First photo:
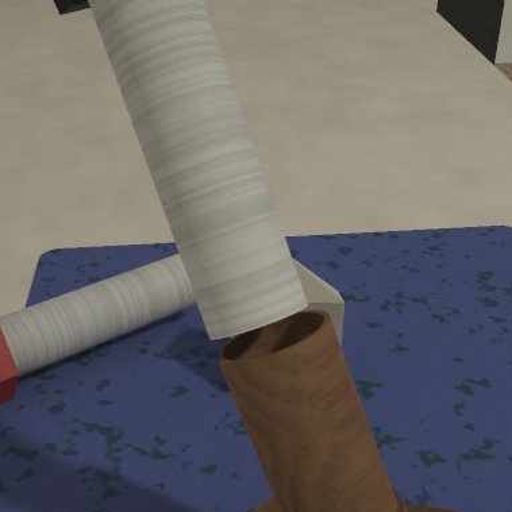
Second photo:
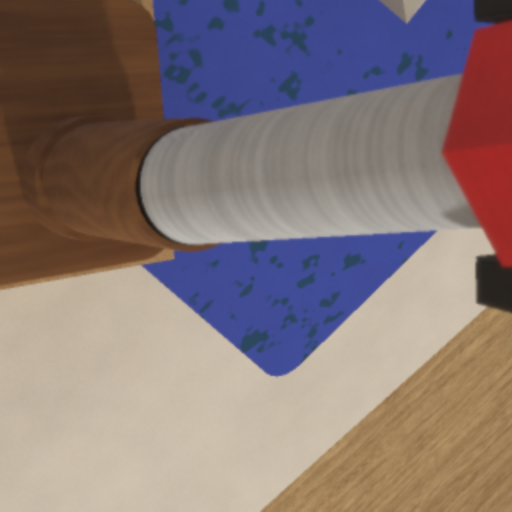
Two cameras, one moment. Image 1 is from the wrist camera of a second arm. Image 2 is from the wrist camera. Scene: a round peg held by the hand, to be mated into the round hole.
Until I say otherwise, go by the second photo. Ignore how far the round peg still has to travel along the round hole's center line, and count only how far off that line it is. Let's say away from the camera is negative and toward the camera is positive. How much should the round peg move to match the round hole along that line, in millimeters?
-2.7 mm
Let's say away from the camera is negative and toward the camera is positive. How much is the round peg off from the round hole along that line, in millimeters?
+2.7 mm
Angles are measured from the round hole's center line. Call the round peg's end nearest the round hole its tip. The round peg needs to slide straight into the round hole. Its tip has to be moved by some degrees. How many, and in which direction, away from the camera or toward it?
6 degrees, away from the camera.
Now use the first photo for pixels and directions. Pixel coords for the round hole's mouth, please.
(272, 335)
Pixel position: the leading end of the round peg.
(258, 321)
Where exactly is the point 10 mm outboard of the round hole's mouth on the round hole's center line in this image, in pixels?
(260, 302)
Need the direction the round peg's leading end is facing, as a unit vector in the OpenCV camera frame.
[0.33, 0.94, 0.10]
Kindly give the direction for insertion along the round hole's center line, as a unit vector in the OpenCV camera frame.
[0.36, 0.90, 0.25]
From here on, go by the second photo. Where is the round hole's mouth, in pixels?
(195, 184)
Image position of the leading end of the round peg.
(195, 185)
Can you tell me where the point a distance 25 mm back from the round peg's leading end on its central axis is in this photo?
(257, 177)
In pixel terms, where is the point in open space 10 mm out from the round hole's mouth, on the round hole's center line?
(214, 185)
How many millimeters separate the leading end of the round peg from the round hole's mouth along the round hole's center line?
5.7 mm
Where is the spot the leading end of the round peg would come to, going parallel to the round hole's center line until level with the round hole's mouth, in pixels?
(184, 184)
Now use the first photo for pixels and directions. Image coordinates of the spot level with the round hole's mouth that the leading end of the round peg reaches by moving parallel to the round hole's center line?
(265, 339)
